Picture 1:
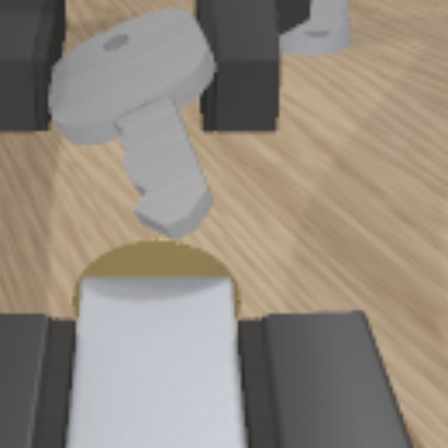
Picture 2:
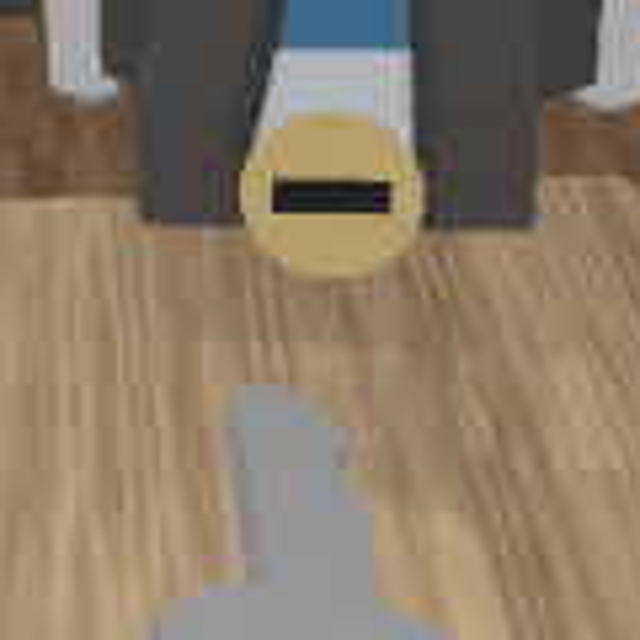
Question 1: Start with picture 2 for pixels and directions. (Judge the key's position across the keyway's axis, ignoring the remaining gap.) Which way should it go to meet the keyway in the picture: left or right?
Right
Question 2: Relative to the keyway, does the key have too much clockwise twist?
Yes.
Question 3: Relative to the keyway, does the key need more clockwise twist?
No.
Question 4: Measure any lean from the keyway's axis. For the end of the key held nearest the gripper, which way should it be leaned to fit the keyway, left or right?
left
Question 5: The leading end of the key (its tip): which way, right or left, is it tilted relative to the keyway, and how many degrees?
Left, 10.2°
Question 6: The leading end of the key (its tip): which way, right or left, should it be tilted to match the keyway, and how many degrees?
Right, 10.2°
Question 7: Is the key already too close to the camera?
No
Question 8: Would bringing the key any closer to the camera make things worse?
No
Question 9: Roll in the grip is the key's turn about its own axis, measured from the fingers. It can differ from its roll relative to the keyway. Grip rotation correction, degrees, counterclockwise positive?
+23.7°
